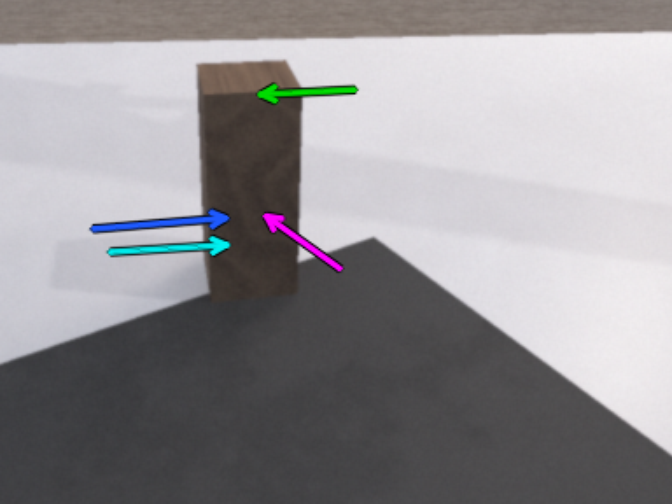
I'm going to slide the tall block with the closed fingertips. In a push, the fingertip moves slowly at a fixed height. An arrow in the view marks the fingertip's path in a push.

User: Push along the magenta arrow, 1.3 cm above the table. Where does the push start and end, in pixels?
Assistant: From [339, 268] to [266, 216]

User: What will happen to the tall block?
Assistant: It slides, and turns counterclockwise by about 65° (seen from above).
